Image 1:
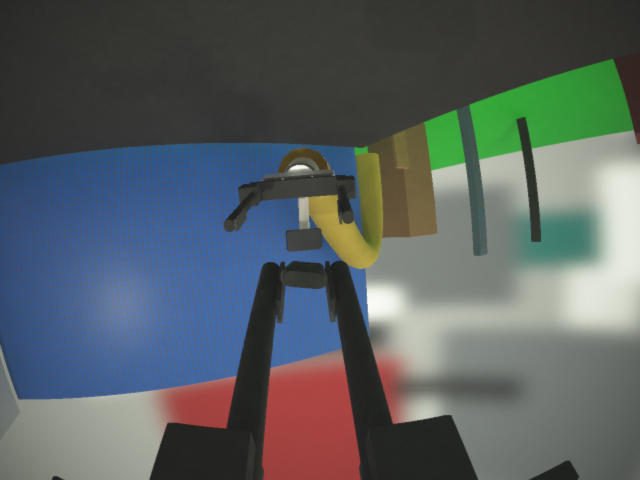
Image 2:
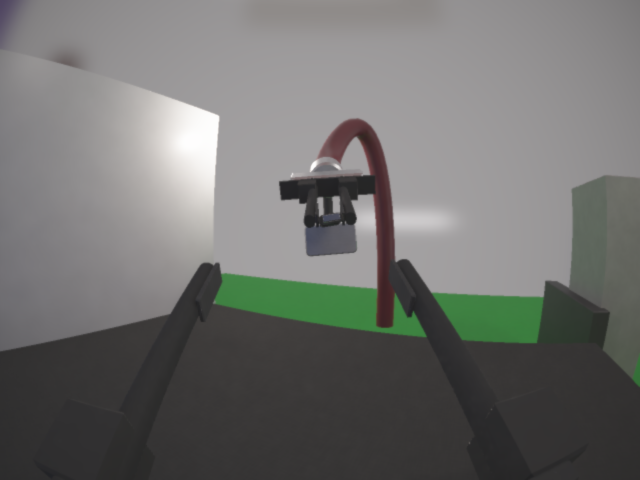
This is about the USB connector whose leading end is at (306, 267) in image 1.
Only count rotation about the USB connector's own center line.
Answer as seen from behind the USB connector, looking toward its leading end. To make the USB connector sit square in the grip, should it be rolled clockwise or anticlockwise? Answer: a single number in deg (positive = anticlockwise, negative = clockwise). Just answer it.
6

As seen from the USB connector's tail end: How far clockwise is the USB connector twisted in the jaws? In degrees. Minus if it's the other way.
6

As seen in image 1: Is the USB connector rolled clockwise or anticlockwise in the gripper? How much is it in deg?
6° clockwise

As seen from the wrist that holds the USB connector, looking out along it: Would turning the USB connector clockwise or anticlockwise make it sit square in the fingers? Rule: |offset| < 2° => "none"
anticlockwise
